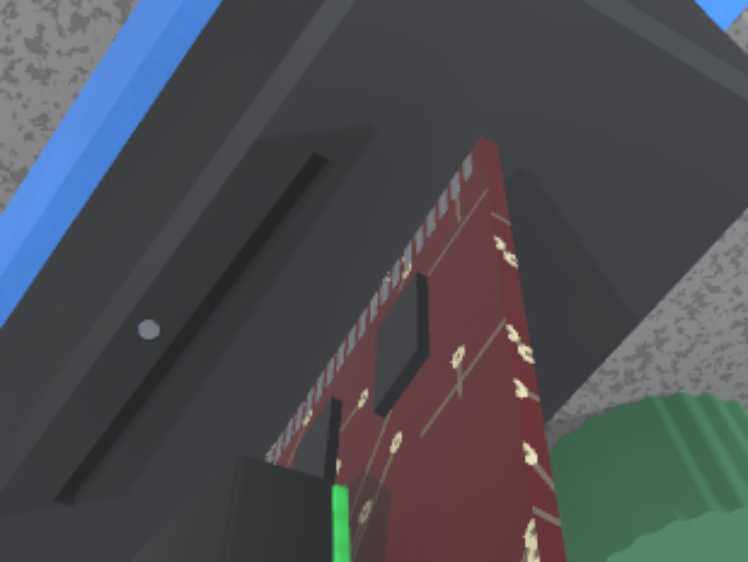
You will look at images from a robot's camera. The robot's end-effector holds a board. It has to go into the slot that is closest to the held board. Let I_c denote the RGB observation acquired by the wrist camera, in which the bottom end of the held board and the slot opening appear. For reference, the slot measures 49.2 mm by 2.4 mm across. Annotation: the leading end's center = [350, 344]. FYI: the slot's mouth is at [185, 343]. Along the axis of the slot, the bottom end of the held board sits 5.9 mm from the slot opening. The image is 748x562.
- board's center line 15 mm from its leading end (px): [341, 454]
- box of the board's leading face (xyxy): [227, 139, 493, 521]
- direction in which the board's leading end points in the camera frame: [0.11, -0.31, 0.95]
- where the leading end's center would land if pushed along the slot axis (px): [341, 301]

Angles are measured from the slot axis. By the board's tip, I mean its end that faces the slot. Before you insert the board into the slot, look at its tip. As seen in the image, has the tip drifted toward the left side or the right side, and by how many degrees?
The right side, 11 degrees

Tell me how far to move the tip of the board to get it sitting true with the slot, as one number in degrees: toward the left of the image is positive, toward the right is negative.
11°

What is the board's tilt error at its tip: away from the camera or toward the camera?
The tip is off by 9° away from the camera.

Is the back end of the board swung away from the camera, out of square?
No

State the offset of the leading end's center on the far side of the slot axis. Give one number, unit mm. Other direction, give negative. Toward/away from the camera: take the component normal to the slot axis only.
-2.4

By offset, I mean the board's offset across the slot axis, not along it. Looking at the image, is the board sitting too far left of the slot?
No

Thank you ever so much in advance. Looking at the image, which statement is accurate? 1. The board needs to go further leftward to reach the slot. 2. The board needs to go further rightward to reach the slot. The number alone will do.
1

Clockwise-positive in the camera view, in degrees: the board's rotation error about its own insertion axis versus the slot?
-5°

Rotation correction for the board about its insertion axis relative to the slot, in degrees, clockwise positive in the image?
+5
